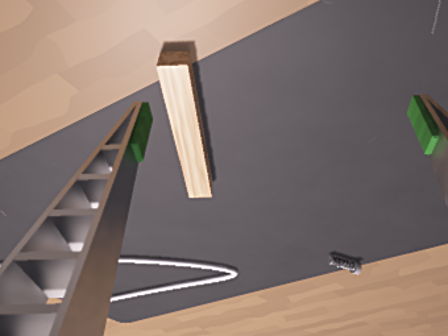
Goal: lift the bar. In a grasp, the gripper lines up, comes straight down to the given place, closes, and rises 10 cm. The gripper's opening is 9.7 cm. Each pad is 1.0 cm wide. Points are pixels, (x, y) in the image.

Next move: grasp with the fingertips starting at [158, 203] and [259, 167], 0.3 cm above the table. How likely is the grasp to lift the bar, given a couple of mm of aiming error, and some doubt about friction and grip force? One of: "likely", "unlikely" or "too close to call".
unlikely
